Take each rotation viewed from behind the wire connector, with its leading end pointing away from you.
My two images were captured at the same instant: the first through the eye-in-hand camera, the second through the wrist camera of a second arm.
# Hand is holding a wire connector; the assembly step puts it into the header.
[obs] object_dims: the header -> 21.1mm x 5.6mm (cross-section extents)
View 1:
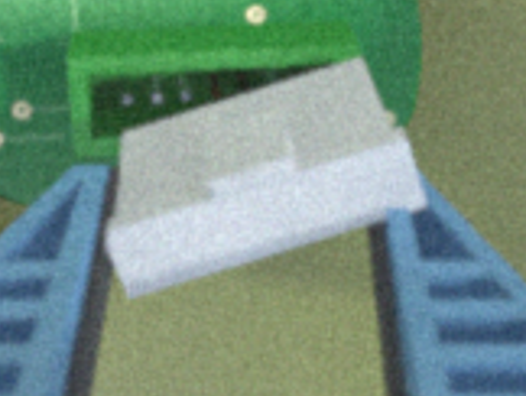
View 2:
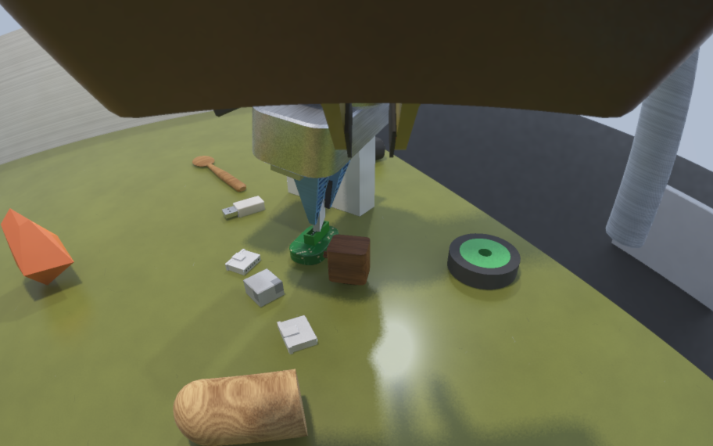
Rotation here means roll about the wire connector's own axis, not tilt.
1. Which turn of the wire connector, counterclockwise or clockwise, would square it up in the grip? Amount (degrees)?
Clockwise, 17°

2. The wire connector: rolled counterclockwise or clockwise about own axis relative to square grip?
Counterclockwise
